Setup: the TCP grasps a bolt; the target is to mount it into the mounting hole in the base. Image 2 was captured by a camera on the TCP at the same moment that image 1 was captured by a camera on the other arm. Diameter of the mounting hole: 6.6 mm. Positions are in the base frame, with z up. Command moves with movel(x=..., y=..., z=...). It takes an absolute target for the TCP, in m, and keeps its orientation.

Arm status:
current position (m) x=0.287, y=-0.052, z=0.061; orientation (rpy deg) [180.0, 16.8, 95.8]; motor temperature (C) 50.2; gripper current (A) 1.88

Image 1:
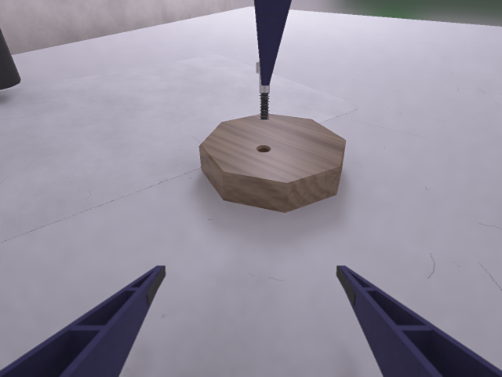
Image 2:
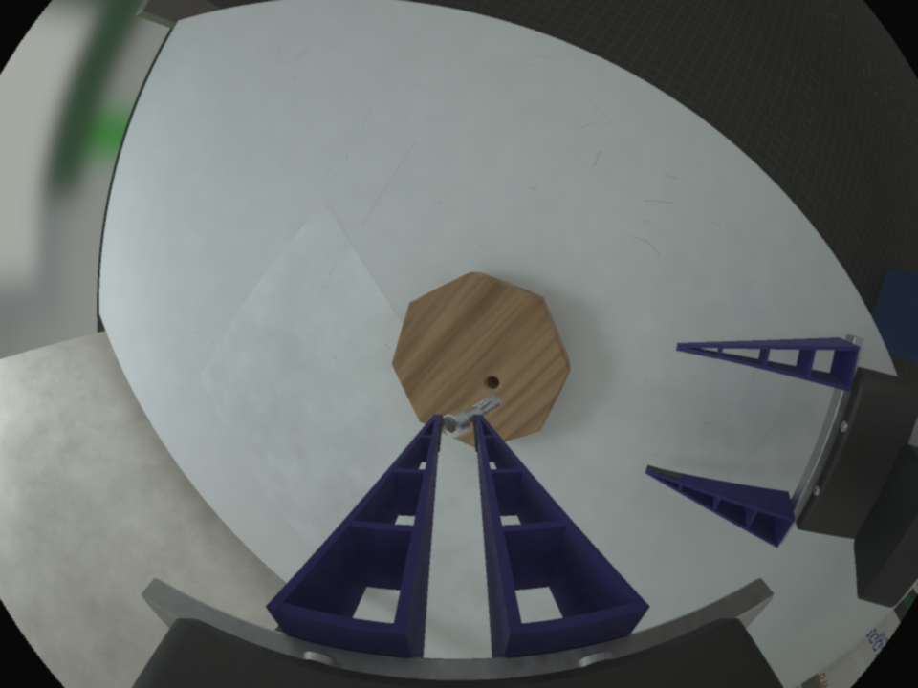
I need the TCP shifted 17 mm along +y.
movel(x=0.287, y=-0.035, z=0.061)
